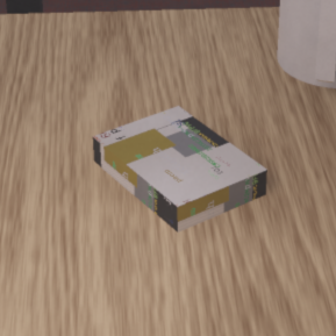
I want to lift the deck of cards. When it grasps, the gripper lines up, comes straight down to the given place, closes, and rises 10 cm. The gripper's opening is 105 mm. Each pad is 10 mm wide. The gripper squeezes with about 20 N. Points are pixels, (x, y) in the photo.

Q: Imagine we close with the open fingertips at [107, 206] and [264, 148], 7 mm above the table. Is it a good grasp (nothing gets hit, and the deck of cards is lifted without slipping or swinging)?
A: Yes
